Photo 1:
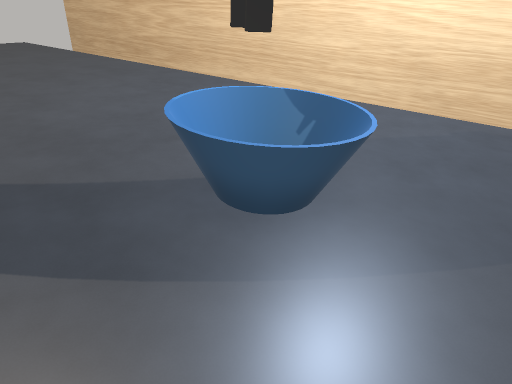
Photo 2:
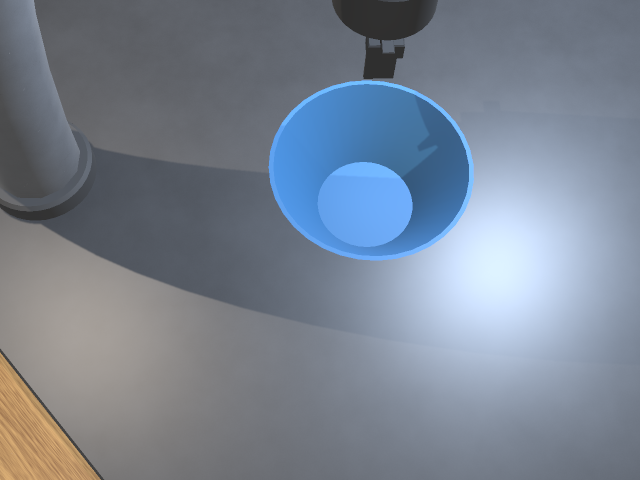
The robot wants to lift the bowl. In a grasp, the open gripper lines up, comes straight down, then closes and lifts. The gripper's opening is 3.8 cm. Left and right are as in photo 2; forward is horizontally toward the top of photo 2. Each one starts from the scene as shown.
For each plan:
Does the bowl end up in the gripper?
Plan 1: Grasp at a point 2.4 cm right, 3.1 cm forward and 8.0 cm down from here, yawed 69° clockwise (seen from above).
No.
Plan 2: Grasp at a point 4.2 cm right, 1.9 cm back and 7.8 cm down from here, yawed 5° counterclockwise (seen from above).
No.
